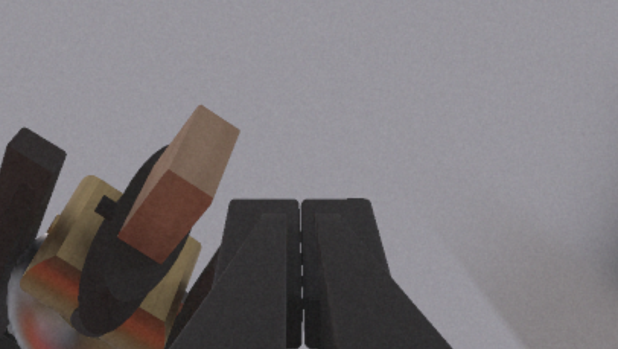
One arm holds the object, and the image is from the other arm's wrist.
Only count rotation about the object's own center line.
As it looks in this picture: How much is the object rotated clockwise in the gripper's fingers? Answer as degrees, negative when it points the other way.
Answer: -4.1

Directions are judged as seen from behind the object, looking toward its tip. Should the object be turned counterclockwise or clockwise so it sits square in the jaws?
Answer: Counterclockwise

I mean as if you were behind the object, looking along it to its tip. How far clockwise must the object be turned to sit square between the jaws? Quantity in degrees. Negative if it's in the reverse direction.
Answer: -4.1

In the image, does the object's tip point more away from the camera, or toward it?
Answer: Toward

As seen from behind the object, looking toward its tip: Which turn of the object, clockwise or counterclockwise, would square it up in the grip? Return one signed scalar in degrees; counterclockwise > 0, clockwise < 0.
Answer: 4.1
